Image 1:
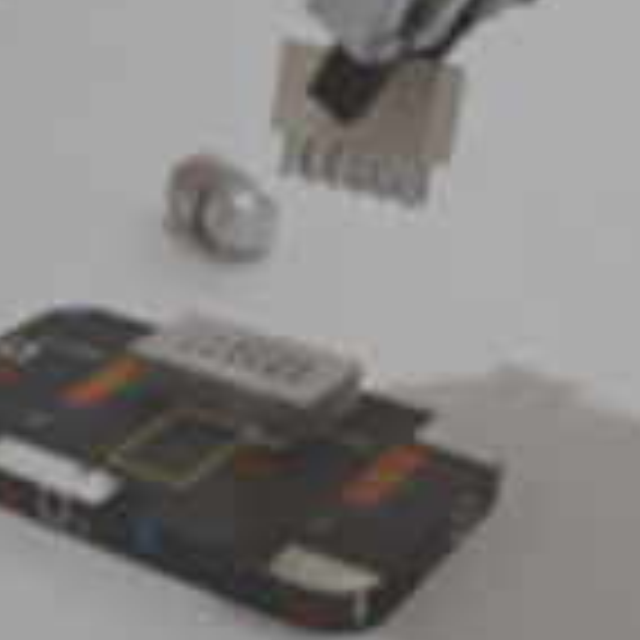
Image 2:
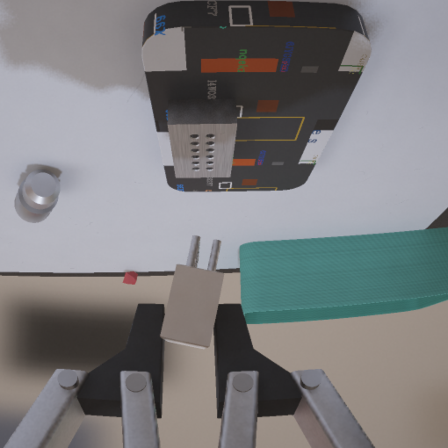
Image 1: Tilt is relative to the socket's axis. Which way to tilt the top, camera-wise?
Toward the camera.

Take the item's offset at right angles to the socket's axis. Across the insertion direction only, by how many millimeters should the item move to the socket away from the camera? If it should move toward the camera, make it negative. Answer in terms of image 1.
+11.4 mm

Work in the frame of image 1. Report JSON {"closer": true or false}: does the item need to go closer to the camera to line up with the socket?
{"closer": false}

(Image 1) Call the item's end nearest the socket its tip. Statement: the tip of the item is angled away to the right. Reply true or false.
false

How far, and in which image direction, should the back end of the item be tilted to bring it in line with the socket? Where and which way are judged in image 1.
6.4° to the left

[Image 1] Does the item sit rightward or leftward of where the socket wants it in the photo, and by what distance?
Rightward, 18.7 mm

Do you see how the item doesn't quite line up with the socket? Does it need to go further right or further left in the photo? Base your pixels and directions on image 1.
It needs to go further left.

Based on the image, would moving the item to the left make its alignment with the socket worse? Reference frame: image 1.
No
